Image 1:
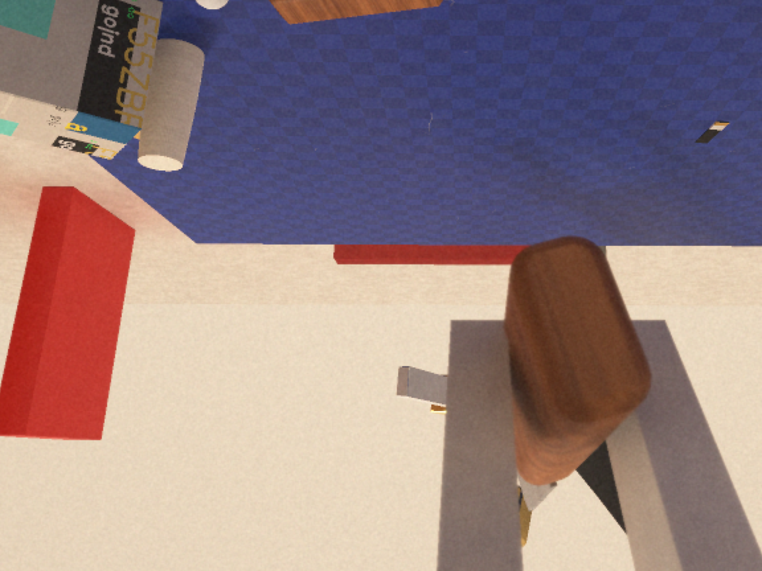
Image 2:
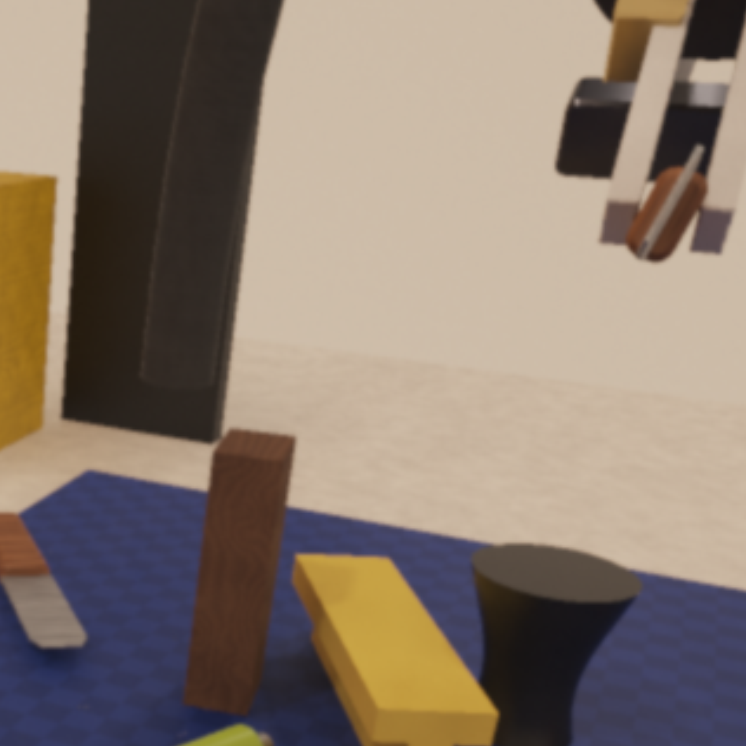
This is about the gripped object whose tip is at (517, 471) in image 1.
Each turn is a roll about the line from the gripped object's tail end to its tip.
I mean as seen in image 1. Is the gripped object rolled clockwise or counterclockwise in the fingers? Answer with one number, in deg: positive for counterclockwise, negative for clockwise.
16

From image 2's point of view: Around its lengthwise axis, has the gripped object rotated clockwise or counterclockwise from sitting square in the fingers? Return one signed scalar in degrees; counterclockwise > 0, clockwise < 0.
-16
